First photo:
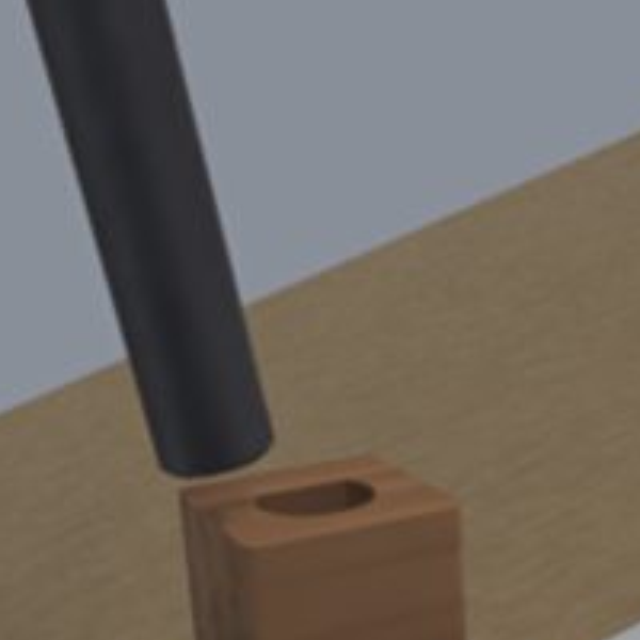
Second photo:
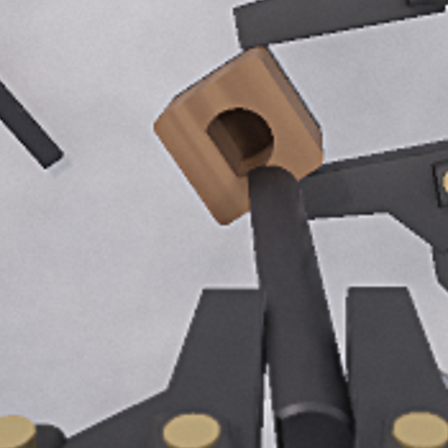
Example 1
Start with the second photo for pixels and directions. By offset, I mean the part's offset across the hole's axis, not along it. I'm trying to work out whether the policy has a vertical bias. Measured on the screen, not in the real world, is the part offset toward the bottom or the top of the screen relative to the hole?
Bottom
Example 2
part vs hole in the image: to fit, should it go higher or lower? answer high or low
high
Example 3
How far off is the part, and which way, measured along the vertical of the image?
6.5 mm toward the bottom
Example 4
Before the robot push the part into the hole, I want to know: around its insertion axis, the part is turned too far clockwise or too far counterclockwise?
Too far clockwise
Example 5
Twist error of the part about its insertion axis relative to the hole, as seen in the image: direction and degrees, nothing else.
clockwise 29.4°
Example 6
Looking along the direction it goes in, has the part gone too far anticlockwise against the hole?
No
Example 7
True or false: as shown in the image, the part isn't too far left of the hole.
True
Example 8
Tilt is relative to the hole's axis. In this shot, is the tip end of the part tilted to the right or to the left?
It's tilted to the left.
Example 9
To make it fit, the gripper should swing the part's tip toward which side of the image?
Right
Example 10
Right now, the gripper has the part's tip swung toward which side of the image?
Left
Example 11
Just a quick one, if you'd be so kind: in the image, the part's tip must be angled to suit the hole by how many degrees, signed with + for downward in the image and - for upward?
+7.8°
